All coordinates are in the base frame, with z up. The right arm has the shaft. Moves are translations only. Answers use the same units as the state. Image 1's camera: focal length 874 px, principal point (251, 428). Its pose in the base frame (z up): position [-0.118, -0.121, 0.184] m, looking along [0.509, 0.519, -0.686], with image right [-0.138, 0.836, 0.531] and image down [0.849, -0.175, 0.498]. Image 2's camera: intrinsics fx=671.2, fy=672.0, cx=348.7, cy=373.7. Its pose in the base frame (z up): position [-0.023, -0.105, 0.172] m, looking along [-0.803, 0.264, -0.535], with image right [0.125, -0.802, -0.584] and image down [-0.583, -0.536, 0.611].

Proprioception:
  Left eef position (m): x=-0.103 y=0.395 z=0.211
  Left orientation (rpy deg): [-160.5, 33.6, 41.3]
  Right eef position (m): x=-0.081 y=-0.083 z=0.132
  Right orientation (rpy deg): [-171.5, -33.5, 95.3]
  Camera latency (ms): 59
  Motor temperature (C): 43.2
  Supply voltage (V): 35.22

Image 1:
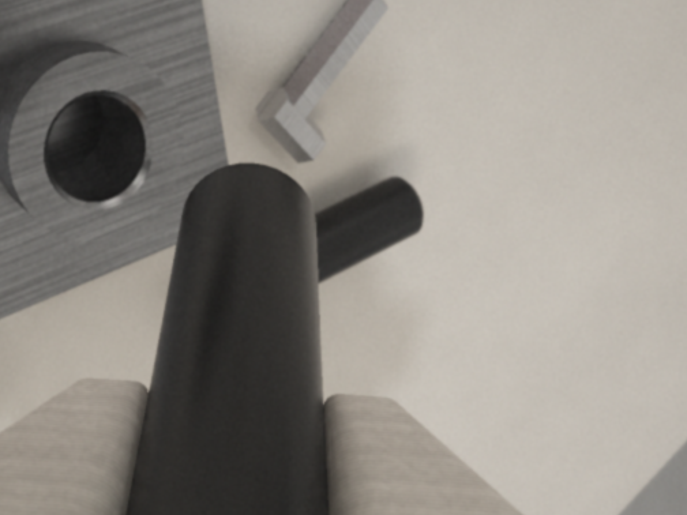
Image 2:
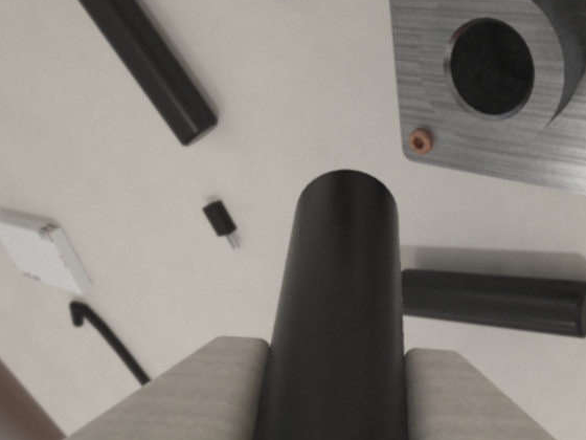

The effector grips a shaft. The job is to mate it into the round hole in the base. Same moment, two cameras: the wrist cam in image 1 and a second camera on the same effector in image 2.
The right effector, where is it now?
x=-0.081 y=-0.083 z=0.132
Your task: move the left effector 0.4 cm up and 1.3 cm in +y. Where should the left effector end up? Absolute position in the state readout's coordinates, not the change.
x=-0.103 y=0.408 z=0.215
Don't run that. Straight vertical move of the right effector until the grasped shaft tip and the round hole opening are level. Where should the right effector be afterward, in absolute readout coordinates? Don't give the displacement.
x=-0.081 y=-0.083 z=0.089
